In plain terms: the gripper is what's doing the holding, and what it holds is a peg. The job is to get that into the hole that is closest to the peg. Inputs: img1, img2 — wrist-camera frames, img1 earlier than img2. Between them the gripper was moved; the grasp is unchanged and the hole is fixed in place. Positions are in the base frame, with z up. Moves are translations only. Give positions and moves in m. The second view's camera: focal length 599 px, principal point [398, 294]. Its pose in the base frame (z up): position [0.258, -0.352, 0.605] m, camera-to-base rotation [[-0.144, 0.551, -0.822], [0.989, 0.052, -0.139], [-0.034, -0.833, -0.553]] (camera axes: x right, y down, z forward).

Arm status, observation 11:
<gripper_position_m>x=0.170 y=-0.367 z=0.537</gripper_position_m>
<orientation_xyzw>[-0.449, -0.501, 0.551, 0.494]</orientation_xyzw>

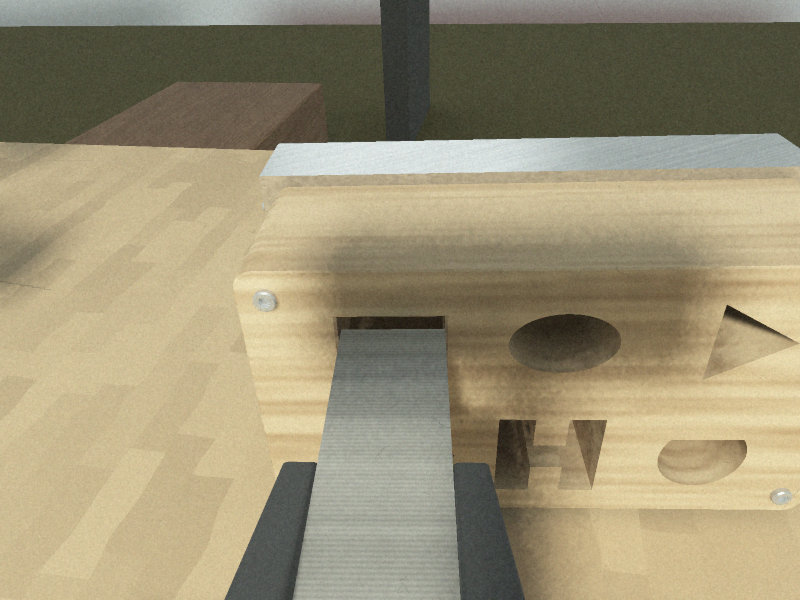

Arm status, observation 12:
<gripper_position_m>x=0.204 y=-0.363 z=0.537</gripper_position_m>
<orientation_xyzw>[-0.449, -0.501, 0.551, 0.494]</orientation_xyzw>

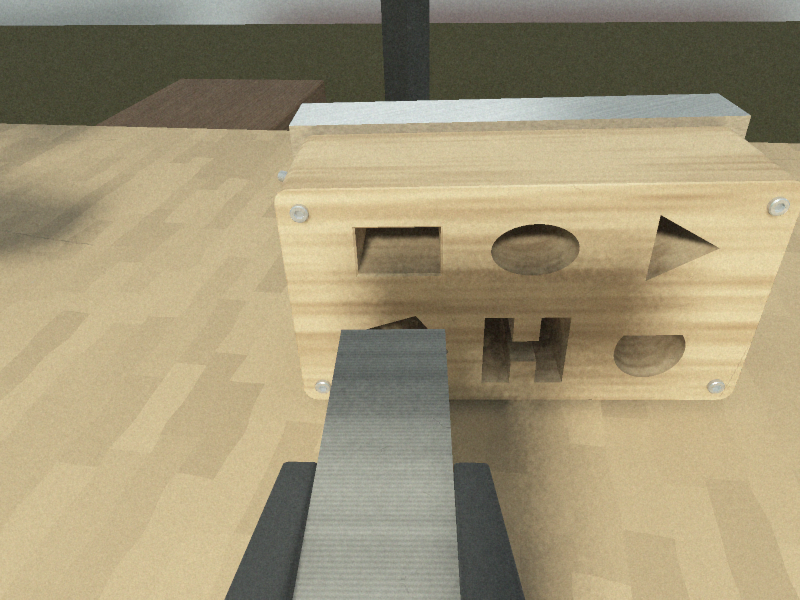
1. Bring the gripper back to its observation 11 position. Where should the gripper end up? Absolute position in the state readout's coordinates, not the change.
x=0.170 y=-0.367 z=0.537
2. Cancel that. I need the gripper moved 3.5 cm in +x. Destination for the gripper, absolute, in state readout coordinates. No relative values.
x=0.239 y=-0.363 z=0.537
